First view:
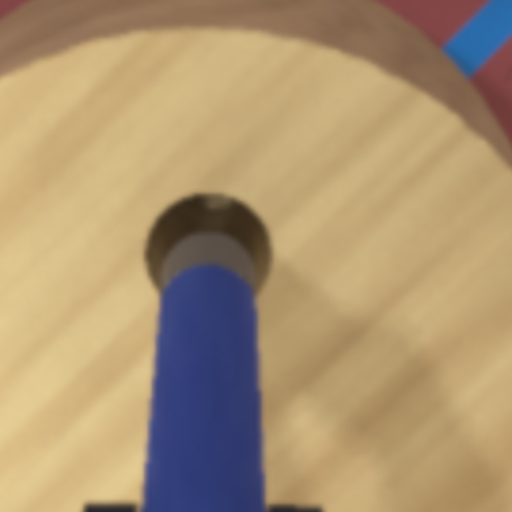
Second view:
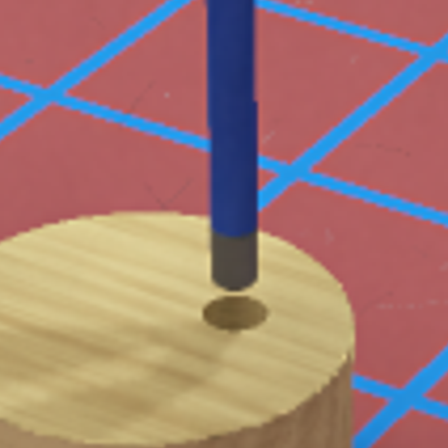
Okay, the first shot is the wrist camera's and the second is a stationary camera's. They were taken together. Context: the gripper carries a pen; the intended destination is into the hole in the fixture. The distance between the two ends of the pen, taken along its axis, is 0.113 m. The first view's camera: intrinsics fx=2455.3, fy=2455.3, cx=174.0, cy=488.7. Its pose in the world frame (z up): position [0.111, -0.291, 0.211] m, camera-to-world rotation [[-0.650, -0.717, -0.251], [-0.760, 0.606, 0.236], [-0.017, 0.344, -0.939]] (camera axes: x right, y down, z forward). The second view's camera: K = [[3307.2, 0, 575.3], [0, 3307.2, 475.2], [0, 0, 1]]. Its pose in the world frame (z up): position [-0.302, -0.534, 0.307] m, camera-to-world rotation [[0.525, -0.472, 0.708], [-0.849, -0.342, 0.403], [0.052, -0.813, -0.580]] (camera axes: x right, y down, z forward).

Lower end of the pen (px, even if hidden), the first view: [208, 274]
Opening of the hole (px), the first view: [208, 255]
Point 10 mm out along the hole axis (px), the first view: [208, 286]
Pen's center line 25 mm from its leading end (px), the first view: [206, 364]
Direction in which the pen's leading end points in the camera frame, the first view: [0.02, -0.35, 0.94]
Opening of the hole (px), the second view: [235, 313]
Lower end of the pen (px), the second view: [234, 282]
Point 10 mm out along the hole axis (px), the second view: [234, 261]
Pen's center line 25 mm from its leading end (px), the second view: [232, 150]
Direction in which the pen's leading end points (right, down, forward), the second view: [-0.05, 0.81, 0.58]
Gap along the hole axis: 0.60 cm
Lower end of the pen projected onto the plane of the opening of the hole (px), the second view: [234, 313]
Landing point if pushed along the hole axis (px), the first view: [208, 256]
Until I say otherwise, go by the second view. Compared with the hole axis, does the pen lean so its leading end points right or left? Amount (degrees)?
0 degrees
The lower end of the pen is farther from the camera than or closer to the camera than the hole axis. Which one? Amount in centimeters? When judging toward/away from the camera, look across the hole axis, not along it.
0.00 cm
